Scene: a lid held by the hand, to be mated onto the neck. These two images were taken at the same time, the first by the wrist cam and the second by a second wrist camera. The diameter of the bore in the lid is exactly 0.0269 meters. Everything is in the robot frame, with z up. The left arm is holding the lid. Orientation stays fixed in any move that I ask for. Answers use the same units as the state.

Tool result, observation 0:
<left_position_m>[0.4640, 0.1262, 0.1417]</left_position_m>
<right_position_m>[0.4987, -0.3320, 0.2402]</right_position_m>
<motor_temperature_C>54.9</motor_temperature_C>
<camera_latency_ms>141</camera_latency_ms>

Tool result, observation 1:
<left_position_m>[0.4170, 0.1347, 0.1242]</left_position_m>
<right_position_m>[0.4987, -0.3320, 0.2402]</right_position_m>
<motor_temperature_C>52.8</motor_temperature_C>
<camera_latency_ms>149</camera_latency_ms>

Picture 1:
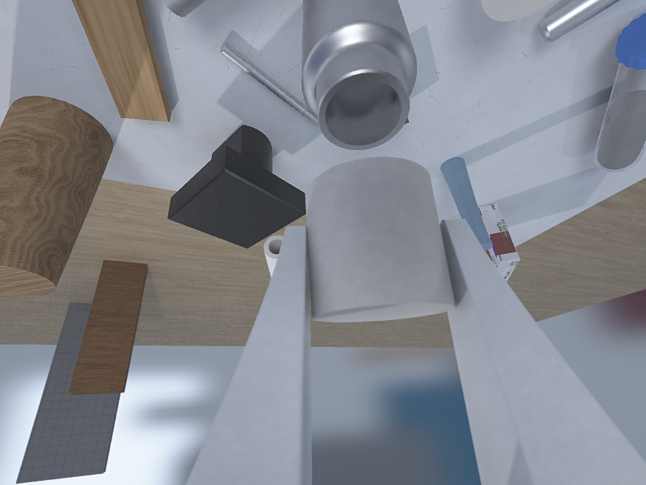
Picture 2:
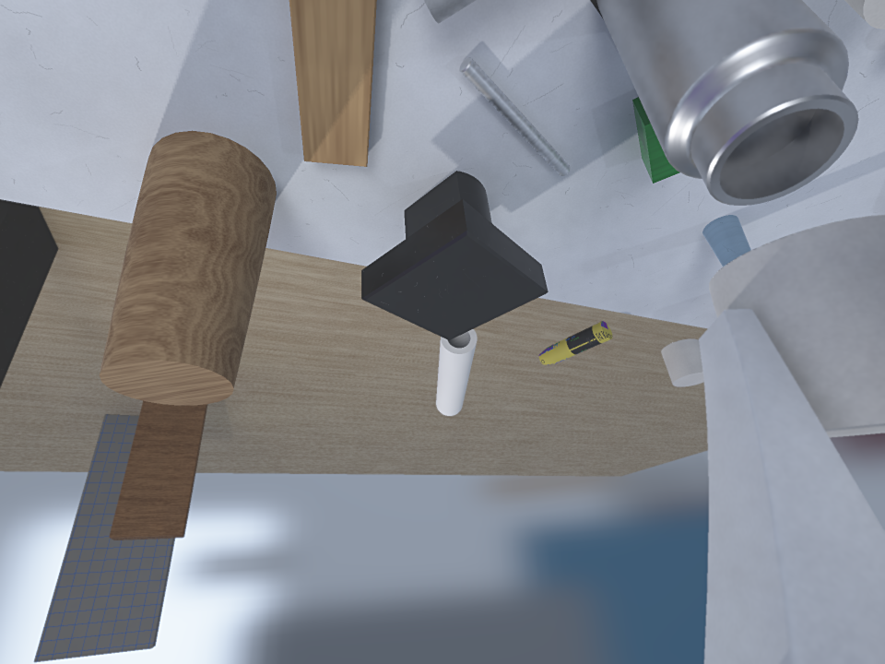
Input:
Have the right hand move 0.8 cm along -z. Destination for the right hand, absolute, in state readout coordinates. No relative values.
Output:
[0.4987, -0.3320, 0.2322]
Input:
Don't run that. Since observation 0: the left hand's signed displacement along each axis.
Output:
[-0.0470, 0.0085, -0.0175]
